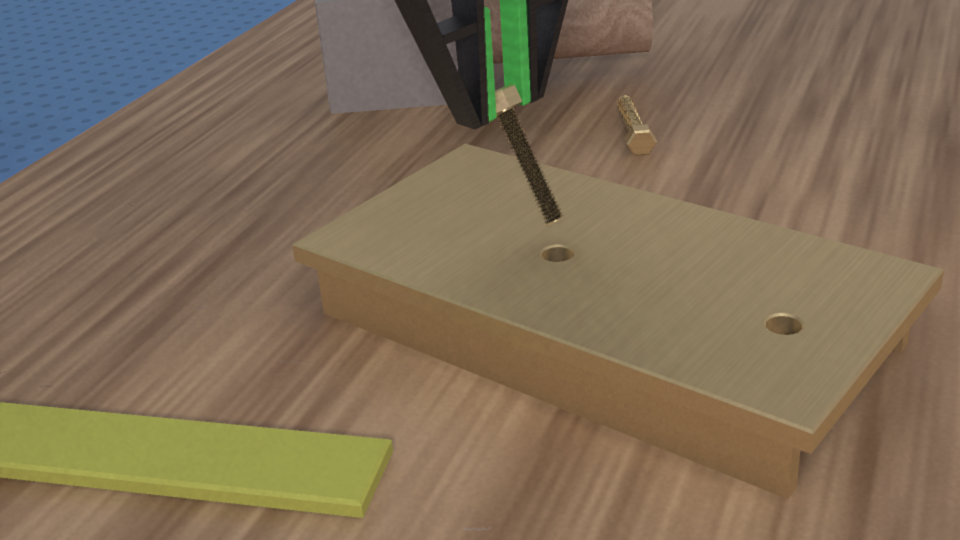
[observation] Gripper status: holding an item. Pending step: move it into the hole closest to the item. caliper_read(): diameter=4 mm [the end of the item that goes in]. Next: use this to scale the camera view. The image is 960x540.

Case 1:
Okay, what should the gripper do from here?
Swing the item's back end 22.6° to the right and 23.9° toward the viewer, pivoting on its leading end. Shift the item 5.8 mm toward the viewer. Then slide it straight in.
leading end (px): (555, 221)
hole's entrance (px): (557, 253)
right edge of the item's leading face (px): (565, 216)
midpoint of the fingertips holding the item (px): (501, 110)
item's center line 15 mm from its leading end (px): (520, 145)
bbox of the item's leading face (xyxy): [545, 216, 565, 225]
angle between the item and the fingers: 32.4°
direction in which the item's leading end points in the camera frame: [0.42, 0.90, 0.08]
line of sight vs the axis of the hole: 60.3°
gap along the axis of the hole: 3.3 mm
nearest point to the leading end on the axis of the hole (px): (556, 236)
